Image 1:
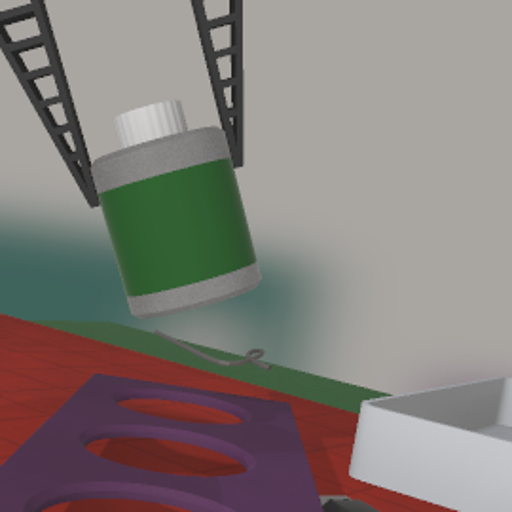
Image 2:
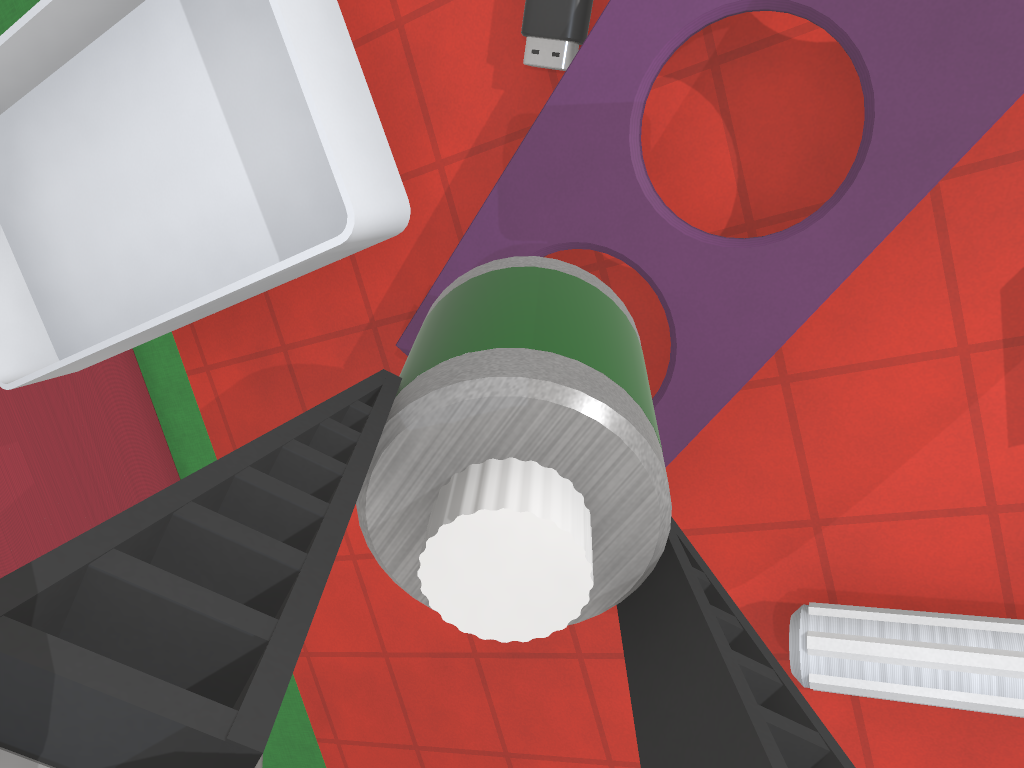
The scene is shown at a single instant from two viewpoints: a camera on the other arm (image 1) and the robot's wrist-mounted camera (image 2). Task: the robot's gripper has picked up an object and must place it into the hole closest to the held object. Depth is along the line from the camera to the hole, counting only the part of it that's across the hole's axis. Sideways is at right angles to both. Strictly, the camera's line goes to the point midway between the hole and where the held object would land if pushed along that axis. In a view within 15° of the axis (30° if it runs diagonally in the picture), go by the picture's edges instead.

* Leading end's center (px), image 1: (197,300)
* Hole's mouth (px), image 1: (181,405)
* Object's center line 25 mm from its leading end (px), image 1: (179,234)
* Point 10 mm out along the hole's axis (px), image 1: (185,379)
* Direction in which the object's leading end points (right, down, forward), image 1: [0.26, 0.95, 0.19]
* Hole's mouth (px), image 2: (577,342)
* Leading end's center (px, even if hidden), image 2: (529,359)
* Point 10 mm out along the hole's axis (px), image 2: (564,351)
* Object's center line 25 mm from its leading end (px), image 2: (522,417)
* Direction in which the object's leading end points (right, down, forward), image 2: [0.07, -0.47, 0.88]
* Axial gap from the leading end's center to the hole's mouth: 40.9 mm
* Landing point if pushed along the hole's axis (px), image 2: (589,324)
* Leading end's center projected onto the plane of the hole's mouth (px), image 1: (181,408)

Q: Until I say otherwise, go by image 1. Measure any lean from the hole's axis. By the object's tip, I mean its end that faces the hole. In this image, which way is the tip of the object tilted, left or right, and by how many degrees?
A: Right, 23 degrees

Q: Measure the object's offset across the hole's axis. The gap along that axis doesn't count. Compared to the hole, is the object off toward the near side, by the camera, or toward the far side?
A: Toward the near side, 6.5 mm.

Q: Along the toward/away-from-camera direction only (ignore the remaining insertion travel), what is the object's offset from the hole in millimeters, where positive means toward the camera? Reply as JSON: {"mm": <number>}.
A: {"mm": 6.5}

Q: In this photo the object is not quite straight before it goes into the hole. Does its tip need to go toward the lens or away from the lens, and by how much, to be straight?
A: Toward the lens, 2°

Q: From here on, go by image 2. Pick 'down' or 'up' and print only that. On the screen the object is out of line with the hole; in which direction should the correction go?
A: down

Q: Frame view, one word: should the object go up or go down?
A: down
